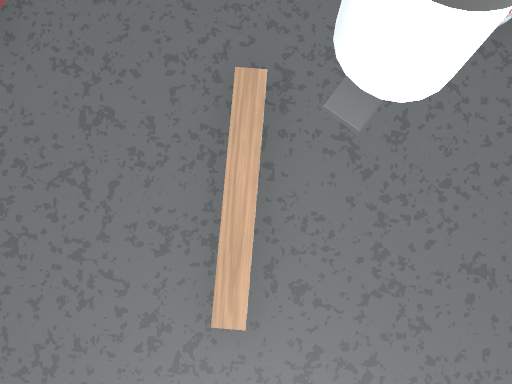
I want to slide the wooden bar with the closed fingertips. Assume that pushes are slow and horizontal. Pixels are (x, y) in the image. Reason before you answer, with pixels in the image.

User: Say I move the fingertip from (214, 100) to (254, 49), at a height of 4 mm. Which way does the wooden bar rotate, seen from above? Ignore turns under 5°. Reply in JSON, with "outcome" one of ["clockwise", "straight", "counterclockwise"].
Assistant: Center of mass: (240, 195)
Looking along the push, its line passes 63 mm left of the center of mass.
The fingertip meets that side 58° from head-on, so it slides along it, and the force ends up near the center of mass.
Answer: {"outcome": "straight"}
